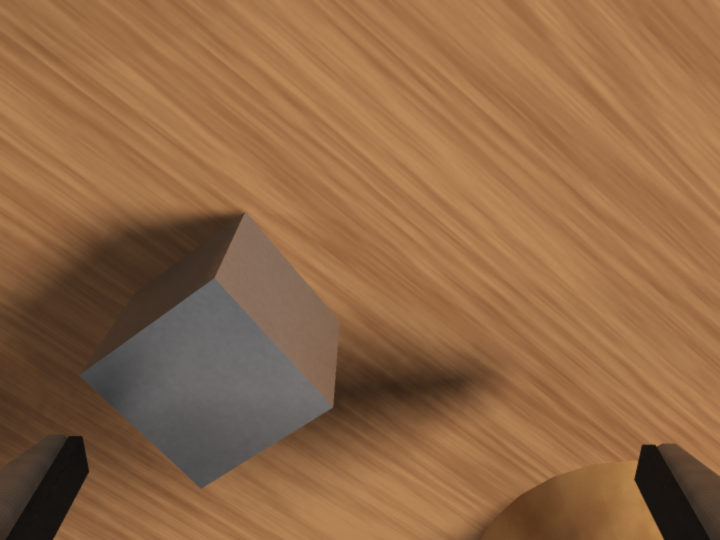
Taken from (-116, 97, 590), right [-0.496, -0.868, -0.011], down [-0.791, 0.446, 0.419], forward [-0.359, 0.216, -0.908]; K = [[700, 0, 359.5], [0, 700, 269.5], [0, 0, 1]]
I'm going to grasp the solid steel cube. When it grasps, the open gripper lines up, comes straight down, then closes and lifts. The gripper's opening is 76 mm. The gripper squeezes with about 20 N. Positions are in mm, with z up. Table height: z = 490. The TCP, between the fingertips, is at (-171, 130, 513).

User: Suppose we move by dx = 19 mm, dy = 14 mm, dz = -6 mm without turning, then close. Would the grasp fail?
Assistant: No
